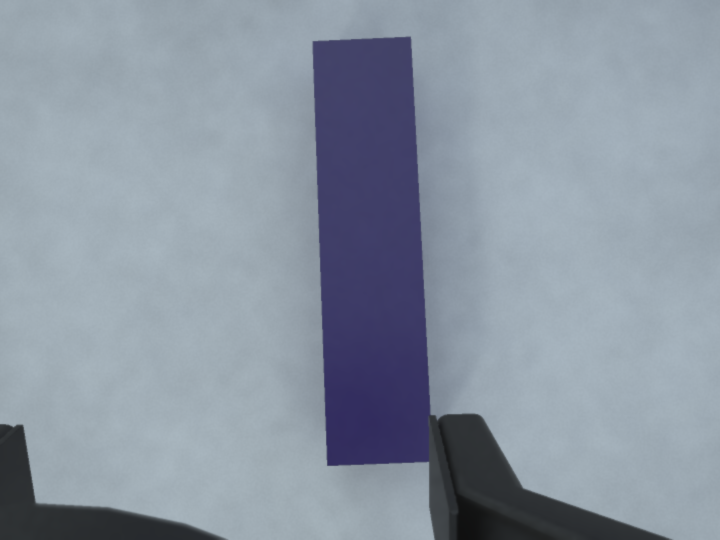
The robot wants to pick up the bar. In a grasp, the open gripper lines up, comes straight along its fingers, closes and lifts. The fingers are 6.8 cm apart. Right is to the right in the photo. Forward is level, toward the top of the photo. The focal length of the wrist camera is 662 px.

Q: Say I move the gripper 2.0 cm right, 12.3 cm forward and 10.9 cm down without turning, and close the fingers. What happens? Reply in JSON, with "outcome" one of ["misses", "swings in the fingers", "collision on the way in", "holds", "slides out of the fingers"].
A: {"outcome": "holds"}
